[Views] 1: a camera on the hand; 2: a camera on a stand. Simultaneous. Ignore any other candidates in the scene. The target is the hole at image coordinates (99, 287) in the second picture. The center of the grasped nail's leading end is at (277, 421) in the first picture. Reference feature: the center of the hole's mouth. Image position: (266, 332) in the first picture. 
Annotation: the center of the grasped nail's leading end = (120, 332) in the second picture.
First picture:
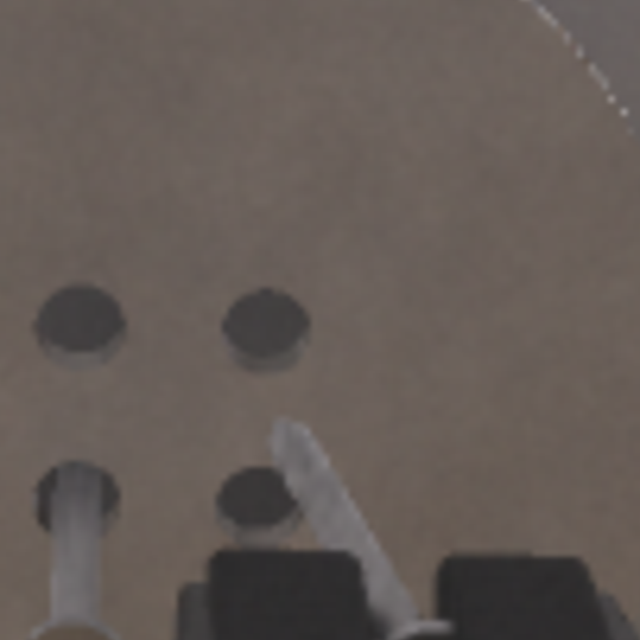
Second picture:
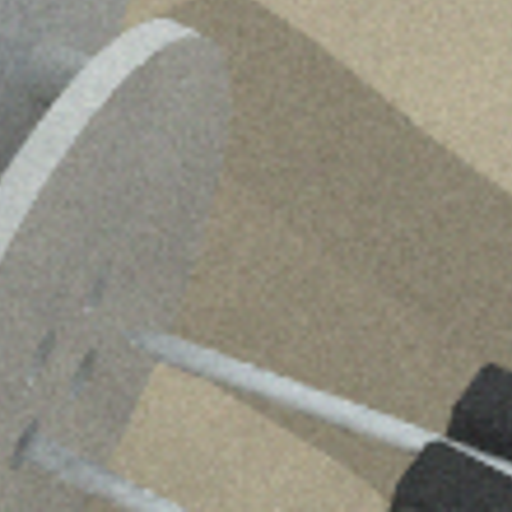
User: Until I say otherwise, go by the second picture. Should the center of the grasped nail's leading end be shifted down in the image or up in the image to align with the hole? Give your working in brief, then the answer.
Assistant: Leading end at (120, 332), hole at (99, 287)
Gap along the axis ≈ 2.1 mm
Pushed straight in, it lands at (95, 319)
Its miss has a component of 30.3 px down in the image
Scale that way ≈ 12.84 px/mm
Offset = 30.3 / 12.84 = 2.4 mm
So: up
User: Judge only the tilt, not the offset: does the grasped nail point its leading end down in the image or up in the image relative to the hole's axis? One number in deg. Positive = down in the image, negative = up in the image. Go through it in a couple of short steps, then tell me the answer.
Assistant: Leading end at (120, 332)
20 mm back along its center line: (373, 426)
If it were straight, that would be at (359, 451)
The difference has a component of 28.9 px up in the image
At about 13.17 px/mm, that's 28.9 / 13.17 = 2.2 mm
Its back end leans asin(2.2 / 20) = 6° that way, so its leading end points down in the image
So: 6
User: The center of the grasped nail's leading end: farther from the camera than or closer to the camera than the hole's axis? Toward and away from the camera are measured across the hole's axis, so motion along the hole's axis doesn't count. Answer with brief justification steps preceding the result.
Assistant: The second picture: leading end at (120, 332), hole at (99, 287)
The first picture: leading end at (277, 421), hole at (266, 332)
Let g be the gap along the axis, d the offset away from the second picture's camera, and s the offset downward in the second picture
s ≈ 2.4 mm
In the second picture it looks 2.9 mm out along the axis: 0.97 g + 0.25 d = 2.9
In the first picture it looks 4.5 mm out along the axis: 0.32 g + 0.77 d + 0.55 s = 4.5
Solving: g = 2.2 mm, d = 3.2 mm
So: farther
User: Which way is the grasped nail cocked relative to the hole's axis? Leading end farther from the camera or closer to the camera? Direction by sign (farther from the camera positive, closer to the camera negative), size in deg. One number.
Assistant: -6
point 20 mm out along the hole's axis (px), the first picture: (286, 472)
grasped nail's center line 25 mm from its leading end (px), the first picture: (389, 613)
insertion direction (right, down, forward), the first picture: [0.09, -0.42, 0.90]
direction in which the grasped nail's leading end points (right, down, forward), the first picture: [-0.06, -0.41, 0.91]
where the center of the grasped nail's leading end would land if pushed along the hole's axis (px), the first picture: (275, 407)
